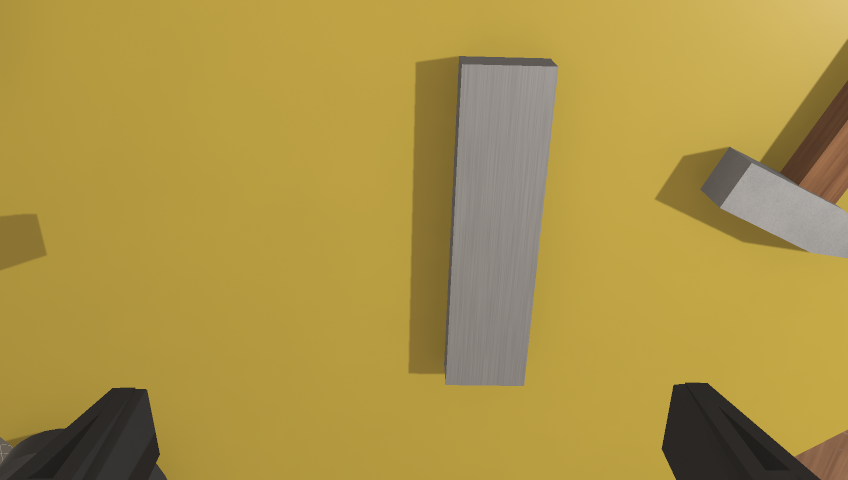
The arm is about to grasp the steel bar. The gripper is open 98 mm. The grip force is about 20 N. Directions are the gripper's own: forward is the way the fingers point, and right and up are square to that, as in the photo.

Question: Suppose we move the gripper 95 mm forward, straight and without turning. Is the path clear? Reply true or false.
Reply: true
